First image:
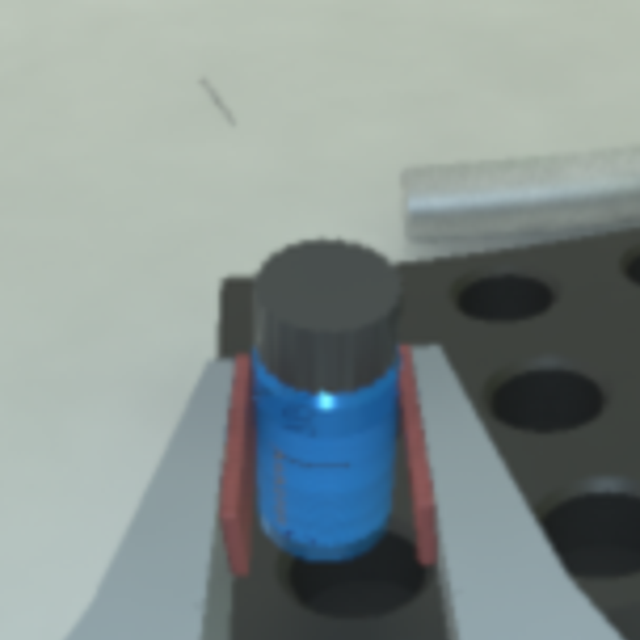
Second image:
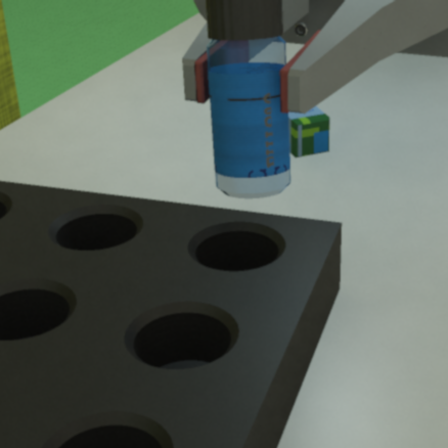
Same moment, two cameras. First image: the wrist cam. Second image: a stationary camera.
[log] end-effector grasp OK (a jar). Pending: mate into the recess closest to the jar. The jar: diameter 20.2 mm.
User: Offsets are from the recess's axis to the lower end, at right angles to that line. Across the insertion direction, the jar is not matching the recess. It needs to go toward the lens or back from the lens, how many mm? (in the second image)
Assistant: Toward the lens, 2.3 mm.
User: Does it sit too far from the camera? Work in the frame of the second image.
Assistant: Yes.
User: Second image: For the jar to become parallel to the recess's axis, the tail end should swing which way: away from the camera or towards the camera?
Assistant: towards
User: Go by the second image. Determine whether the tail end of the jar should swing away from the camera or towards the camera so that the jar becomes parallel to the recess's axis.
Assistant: towards
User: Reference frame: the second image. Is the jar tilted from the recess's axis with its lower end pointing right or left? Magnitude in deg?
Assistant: right, 1.2 deg
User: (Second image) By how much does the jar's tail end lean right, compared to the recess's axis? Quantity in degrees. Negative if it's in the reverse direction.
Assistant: -1.2
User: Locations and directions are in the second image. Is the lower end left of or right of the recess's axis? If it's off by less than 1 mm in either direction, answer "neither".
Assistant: right
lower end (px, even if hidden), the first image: (324, 518)
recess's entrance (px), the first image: (356, 563)
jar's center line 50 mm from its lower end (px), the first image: (328, 298)
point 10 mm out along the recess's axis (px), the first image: (351, 524)
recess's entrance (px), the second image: (236, 245)
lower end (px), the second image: (253, 190)
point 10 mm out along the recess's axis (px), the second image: (235, 213)
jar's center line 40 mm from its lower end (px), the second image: (245, 38)
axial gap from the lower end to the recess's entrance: 15.7 mm
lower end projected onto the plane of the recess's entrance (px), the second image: (255, 240)
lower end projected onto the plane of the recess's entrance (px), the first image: (333, 580)
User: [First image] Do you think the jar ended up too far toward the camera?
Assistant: Yes
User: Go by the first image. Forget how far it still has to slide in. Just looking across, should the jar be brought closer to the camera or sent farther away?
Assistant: farther away
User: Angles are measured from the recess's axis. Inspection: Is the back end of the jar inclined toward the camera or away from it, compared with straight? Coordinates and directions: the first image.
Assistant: The back end is inclined 10.2° toward the camera.
